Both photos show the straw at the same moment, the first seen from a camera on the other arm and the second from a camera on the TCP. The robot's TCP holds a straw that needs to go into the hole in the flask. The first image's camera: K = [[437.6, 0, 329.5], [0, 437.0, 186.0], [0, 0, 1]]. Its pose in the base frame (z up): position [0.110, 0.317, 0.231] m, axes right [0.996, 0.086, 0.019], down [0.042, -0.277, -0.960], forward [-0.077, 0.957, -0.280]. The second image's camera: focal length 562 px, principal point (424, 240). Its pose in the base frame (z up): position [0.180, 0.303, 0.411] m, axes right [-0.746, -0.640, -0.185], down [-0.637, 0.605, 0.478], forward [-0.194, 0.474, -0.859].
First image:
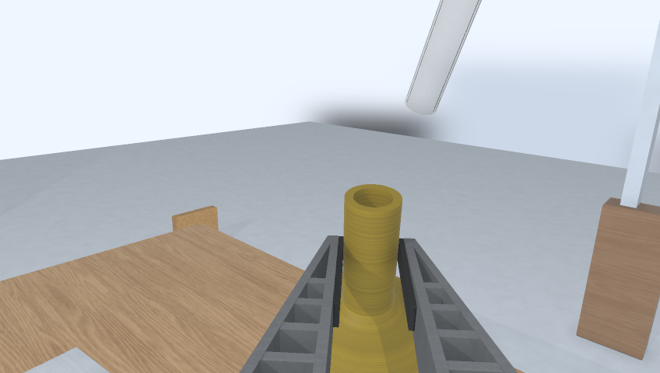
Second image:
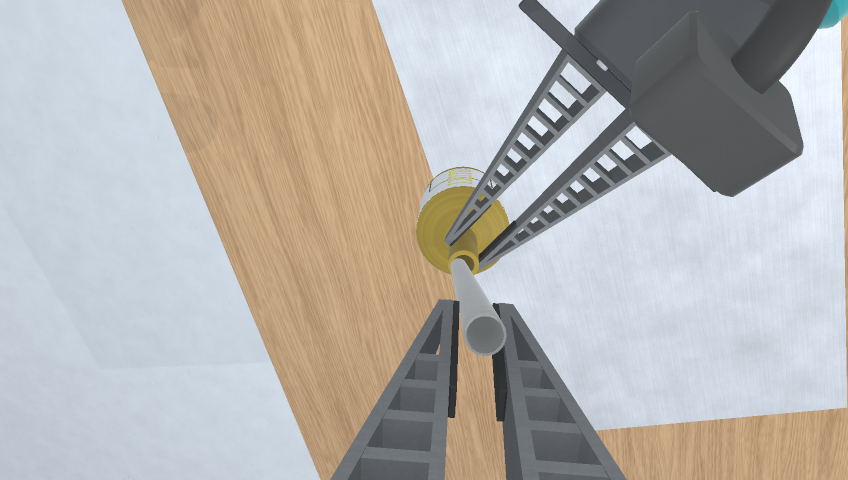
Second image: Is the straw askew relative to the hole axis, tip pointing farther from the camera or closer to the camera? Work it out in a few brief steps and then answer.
If it were straight, the straw would be seen about 23° from end-on
It's seen about 5° from end-on
Its back end leans 23 - 5 = 18° closer to the camera, so its tip points farther from the camera
=> farther
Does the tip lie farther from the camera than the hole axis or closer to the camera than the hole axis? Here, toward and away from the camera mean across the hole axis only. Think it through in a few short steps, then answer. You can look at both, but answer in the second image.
The second image: tip at (458, 266), hole at (463, 264)
The first image: tip at (420, 105), hole at (373, 197)
Let g be the gap along the axis, d the offset away from the second image's camera, and s the offset to the right in the second image
s ≈ -2.0 mm
In the second image it looks 0.5 mm out along the axis: 0.39 g + 0.92 d + 0.01 s = 0.5
In the first image it looks 18.7 mm out along the axis: 0.88 g + 0.34 d - 0.34 s = 18.7
Solving: g = 24.2 mm, d = -9.7 mm
=> closer
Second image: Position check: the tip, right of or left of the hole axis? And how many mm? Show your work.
Tip at (458, 266), hole at (463, 264)
Gap along the axis ≈ 24.3 mm
Pushed straight in, it lands at (458, 244)
Its miss has a component of 4.7 px left
Scale that way ≈ 2.29 px/mm
Offset = 4.7 / 2.29 = 2.1 mm
=> left, 2.1 mm
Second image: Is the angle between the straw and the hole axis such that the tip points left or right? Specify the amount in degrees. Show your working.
Tip at (458, 266)
50 mm back along its center line: (463, 278)
If it were straight, that would be at (458, 329)
The difference has a component of 5.3 px right
At about 3.25 px/mm, that's 5.3 / 3.25 = 1.6 mm
Its back end leans asin(1.6 / 50) = 2° that way, so its tip points left
=> left, 2°
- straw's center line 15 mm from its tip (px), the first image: (447, 33)
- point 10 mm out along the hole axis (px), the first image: (375, 158)
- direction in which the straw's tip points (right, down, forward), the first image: [-0.18, 0.71, 0.68]
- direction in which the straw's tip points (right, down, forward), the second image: [0.03, -0.03, 1.00]
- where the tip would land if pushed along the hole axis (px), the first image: (410, 211)
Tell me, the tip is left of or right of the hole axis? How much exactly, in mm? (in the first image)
right, 8.6 mm
